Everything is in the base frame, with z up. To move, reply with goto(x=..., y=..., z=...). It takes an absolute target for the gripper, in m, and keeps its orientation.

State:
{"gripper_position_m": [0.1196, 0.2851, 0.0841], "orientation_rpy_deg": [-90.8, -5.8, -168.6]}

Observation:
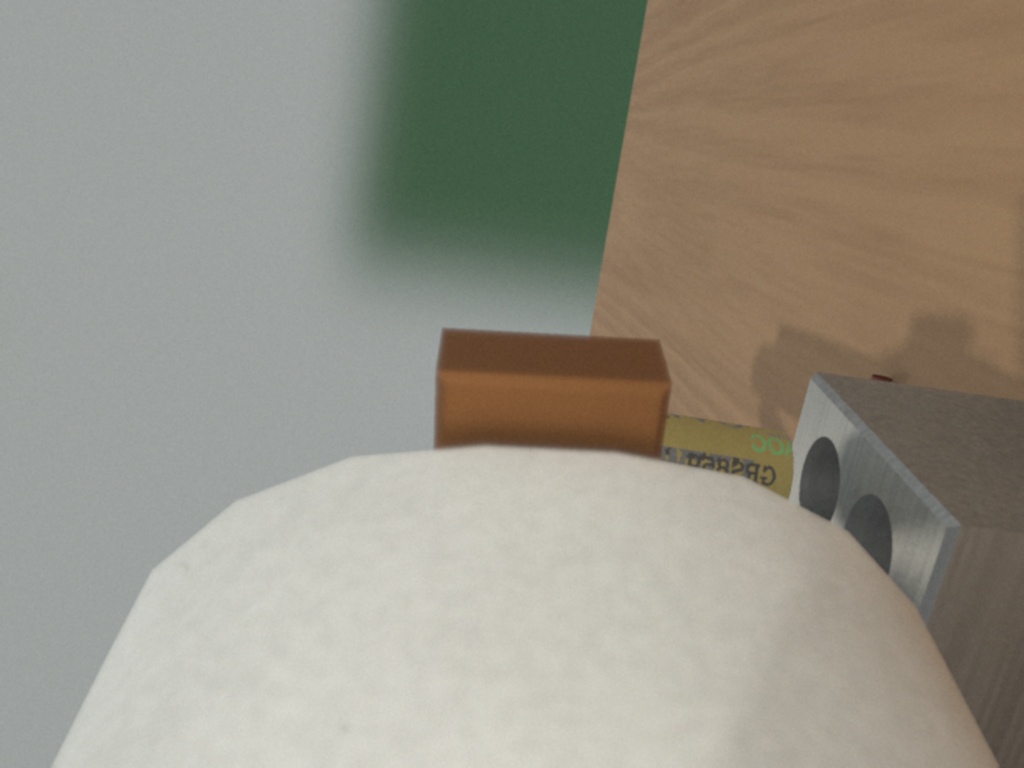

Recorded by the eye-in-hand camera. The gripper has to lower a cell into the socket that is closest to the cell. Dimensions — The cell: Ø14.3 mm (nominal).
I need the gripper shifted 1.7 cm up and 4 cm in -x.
goto(x=0.0796, y=0.2851, z=0.1011)

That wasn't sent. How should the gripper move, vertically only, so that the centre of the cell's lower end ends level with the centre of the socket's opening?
goto(x=0.1196, y=0.2851, z=0.0774)
